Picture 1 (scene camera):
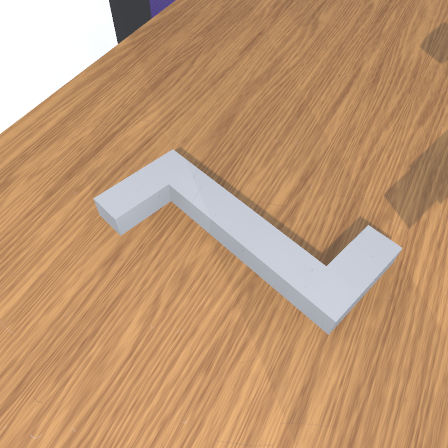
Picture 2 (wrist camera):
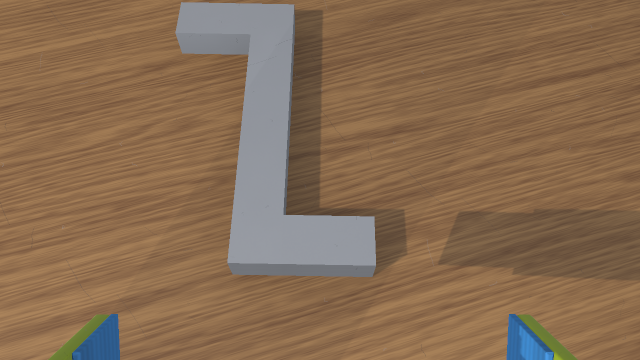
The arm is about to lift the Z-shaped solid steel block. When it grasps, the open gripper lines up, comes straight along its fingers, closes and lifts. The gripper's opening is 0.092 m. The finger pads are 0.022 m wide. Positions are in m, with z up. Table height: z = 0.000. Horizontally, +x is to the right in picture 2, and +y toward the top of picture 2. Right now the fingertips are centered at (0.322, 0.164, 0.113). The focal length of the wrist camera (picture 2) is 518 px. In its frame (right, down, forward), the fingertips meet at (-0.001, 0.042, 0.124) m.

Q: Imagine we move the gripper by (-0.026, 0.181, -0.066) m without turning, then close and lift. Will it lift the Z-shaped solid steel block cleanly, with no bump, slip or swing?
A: No

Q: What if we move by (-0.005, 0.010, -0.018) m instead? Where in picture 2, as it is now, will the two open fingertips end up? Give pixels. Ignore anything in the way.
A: (129, 329) and (460, 329)
